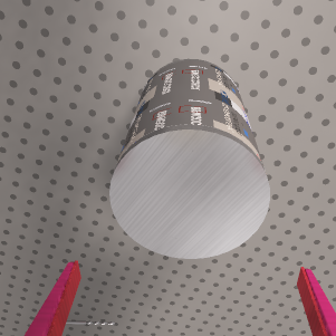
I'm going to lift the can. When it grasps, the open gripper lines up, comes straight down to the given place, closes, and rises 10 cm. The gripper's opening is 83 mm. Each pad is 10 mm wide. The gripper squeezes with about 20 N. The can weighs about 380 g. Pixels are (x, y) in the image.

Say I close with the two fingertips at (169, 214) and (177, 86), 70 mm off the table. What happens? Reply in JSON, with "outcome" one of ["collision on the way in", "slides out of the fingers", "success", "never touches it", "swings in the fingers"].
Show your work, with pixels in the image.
Way in: clear.
The fingers overlap it by 40 mm from their tips.
Width at the pads: 72 mm
Once gripped, the pads press on it about 10° from head-on.
Weight: about 380 g
Center of mass: (189, 145), 9 mm horizontally from the middle of where it's gripped
The pads can hold that.
Answer: {"outcome": "success"}
